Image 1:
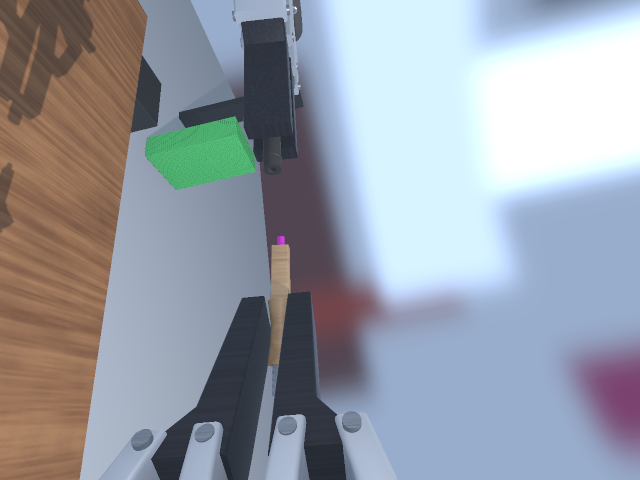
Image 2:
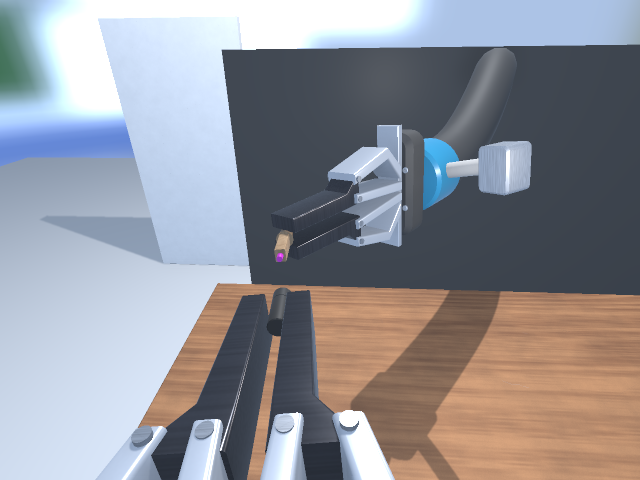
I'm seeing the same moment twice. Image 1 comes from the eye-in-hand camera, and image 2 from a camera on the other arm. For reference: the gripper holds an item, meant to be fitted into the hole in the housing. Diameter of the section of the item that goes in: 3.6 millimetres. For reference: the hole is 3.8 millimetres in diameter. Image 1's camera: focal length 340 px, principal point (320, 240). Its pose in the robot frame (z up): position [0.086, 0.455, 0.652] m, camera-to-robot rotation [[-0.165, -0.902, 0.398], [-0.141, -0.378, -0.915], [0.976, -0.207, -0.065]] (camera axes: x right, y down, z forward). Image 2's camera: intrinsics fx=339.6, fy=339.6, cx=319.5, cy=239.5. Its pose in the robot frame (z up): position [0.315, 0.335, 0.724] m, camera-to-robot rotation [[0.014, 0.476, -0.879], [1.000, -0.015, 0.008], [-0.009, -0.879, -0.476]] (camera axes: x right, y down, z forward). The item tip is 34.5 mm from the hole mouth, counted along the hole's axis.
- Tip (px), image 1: (280, 237)
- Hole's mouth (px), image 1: (272, 169)
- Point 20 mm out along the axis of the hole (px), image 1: (273, 205)
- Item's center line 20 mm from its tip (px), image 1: (280, 278)
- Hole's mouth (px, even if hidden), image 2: (282, 295)
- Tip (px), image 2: (279, 259)
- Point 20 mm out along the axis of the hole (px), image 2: (286, 274)
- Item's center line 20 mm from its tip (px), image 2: (283, 245)
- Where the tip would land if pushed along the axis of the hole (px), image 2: (272, 292)
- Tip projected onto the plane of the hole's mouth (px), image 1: (278, 174)
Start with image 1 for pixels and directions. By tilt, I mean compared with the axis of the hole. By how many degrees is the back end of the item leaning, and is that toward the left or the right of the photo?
2°, toward the left.
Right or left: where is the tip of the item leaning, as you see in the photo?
right
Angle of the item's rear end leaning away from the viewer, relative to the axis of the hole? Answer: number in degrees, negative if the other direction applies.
-1
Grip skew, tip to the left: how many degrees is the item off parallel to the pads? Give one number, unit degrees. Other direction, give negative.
-2
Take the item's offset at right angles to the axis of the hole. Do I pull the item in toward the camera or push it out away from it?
Pull it in toward the camera, 4.2 mm.
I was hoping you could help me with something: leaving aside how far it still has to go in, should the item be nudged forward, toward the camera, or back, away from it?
forward
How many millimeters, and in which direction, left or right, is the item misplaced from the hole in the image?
3.1 mm, right
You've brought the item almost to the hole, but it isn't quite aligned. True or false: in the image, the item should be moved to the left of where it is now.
True
